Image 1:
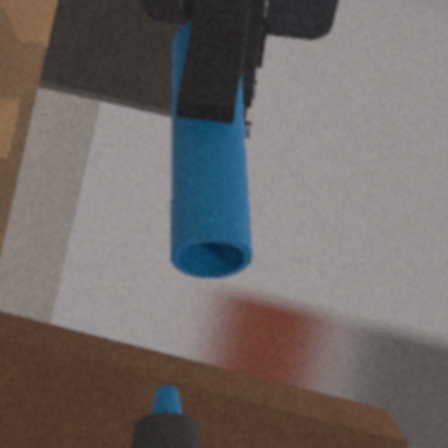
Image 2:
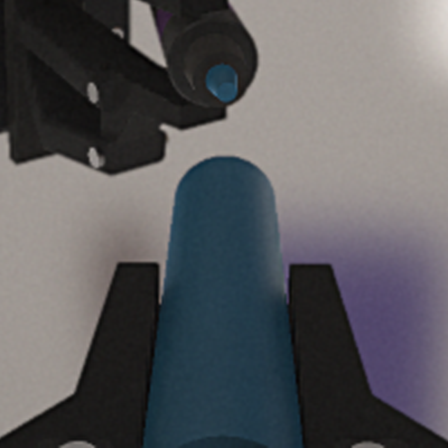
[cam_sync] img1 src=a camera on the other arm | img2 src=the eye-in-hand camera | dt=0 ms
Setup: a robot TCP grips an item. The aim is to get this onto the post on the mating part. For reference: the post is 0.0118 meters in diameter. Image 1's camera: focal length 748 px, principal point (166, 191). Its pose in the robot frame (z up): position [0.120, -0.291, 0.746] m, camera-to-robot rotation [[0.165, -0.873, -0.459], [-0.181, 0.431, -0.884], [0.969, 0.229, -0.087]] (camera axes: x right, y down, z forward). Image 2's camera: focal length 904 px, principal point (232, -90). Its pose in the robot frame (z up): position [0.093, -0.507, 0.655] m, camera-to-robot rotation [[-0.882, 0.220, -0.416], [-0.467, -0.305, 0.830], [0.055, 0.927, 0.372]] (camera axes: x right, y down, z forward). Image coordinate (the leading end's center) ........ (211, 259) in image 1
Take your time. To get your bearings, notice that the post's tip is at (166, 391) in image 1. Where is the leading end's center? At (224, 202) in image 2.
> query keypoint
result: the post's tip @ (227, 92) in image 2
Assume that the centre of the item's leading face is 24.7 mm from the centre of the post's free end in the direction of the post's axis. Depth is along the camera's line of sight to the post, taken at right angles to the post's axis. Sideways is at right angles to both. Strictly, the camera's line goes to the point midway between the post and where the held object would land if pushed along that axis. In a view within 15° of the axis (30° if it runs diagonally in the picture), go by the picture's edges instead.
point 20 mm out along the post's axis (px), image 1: (166, 293)
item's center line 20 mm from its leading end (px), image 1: (209, 173)
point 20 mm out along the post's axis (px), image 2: (247, 136)
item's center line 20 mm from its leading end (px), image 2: (224, 277)
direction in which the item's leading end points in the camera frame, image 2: [-0.01, -0.15, 0.99]
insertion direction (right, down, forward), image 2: [-0.16, -0.14, 0.98]
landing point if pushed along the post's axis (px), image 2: (203, 138)
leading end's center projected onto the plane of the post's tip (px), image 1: (217, 377)
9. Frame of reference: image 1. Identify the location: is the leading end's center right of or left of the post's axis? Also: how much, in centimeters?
0.84 cm right
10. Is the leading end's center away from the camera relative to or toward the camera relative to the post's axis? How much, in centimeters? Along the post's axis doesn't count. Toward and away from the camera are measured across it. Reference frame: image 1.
0.38 cm toward
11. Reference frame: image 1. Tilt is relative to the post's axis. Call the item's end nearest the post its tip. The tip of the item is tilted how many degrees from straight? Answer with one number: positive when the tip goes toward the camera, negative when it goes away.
-9°
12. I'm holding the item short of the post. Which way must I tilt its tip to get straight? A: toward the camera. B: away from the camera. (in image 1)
A
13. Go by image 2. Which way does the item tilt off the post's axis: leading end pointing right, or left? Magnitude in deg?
9° right
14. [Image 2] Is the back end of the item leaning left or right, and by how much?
Left, 9°
